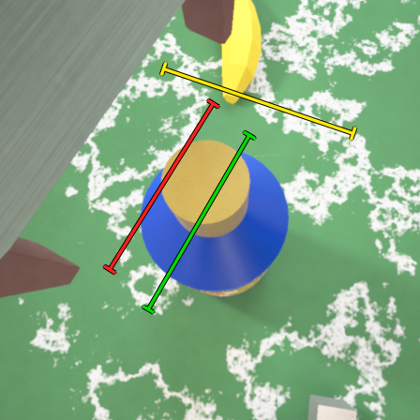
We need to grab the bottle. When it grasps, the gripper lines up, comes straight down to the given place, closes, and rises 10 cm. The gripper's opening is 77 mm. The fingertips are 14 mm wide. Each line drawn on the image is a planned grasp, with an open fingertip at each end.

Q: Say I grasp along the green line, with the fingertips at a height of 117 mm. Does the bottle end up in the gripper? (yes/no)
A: yes
